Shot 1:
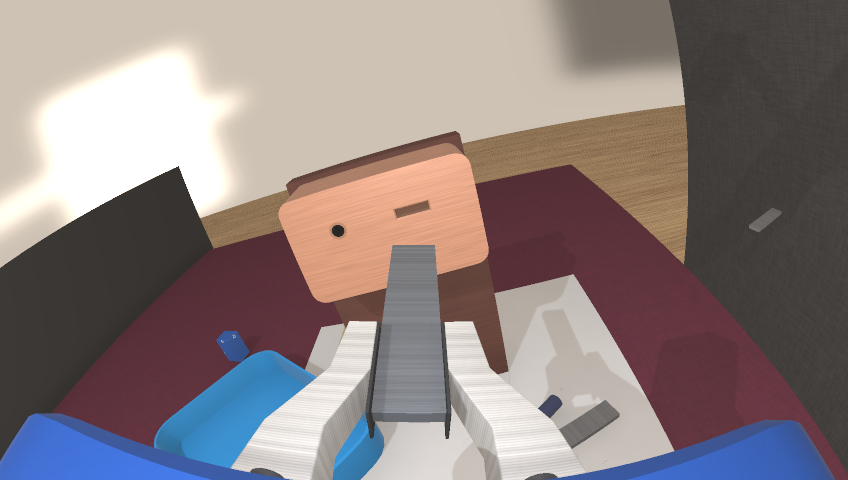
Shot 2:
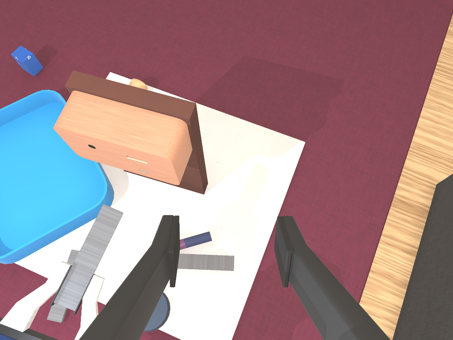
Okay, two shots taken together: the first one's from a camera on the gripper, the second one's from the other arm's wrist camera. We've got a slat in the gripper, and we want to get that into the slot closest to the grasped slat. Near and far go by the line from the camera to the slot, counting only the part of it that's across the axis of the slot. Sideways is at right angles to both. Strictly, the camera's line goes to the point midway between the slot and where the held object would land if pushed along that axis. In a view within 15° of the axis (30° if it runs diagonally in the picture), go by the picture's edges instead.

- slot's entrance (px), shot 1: [412, 210]
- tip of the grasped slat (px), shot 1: [413, 249]
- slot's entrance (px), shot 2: [136, 159]
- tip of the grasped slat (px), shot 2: [113, 208]
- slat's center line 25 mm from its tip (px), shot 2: [97, 241]
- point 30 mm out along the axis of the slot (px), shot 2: [120, 195]
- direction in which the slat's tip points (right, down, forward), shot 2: [0.37, -0.88, 0.28]
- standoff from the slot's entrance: 40.1 mm
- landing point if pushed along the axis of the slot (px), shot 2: [134, 159]
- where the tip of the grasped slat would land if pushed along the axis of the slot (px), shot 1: [409, 212]
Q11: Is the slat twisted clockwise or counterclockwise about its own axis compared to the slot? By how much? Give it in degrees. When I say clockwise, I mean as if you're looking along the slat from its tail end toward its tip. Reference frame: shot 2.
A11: 15° clockwise
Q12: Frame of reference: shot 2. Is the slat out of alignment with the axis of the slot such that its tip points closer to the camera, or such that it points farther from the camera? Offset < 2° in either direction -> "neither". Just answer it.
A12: closer
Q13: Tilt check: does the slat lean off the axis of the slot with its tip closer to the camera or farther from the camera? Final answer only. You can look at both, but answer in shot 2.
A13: closer
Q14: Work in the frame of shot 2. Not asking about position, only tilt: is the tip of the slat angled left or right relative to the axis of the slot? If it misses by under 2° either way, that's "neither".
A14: right
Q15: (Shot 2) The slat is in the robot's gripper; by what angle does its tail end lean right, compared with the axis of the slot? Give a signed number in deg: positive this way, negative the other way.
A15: -3
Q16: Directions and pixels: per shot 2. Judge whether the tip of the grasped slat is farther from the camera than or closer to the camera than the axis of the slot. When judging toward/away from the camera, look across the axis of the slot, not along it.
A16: farther
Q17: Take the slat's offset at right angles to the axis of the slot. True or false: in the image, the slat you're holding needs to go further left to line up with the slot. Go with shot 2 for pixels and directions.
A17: False
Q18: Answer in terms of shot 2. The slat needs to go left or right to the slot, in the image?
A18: Right
